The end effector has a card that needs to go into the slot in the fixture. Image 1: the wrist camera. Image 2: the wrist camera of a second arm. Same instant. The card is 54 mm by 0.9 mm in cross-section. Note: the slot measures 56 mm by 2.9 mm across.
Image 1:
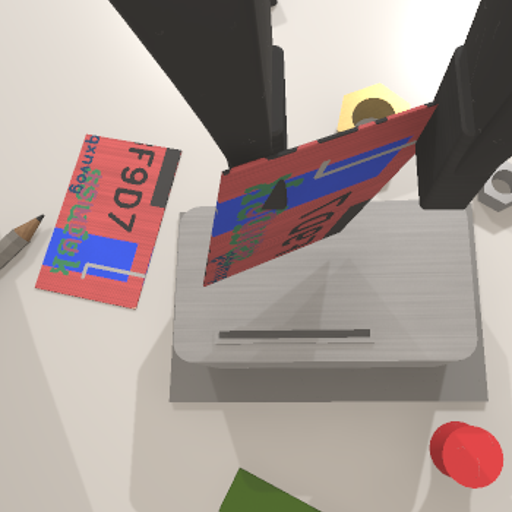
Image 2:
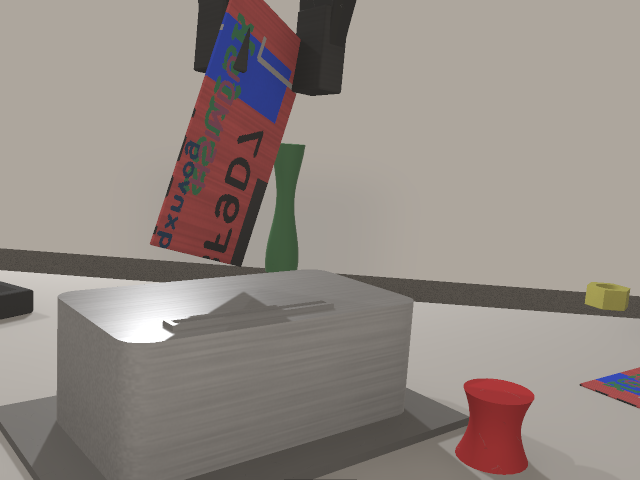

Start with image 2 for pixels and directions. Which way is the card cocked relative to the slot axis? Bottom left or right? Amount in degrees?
left, 15 degrees

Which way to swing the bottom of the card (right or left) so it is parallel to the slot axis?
right

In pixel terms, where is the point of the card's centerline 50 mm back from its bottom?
[245, 116]

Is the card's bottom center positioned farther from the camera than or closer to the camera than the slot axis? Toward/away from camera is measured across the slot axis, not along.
farther

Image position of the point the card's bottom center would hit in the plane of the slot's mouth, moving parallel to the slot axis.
[198, 294]

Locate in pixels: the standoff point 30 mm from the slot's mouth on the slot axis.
[260, 216]

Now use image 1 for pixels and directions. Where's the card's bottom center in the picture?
[274, 257]

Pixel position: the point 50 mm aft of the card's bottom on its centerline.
[310, 203]

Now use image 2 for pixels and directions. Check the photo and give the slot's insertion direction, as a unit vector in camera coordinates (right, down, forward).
[-0.07, 0.99, 0.15]

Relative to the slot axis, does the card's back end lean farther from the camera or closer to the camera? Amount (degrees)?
farther, 9 degrees

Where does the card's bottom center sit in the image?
[200, 257]

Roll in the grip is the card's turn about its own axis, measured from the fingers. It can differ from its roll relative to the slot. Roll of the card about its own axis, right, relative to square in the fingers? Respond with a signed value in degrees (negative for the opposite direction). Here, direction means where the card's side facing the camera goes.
26

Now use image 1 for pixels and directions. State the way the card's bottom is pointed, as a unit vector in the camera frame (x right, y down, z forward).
[-0.23, 0.20, 0.95]

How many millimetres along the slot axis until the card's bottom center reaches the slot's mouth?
13 mm

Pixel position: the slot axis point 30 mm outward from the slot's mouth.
[285, 322]

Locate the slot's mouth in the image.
[293, 334]

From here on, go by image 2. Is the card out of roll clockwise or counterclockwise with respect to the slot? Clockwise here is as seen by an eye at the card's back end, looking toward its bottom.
counterclockwise

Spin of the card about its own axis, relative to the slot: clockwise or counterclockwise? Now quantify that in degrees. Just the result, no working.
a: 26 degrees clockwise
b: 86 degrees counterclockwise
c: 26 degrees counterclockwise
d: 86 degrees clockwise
c

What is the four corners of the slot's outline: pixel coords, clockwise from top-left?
[170, 320], [321, 300], [327, 302], [175, 323]

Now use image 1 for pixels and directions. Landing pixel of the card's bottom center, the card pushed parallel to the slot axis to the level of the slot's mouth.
[278, 266]

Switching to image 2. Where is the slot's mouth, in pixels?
[255, 310]
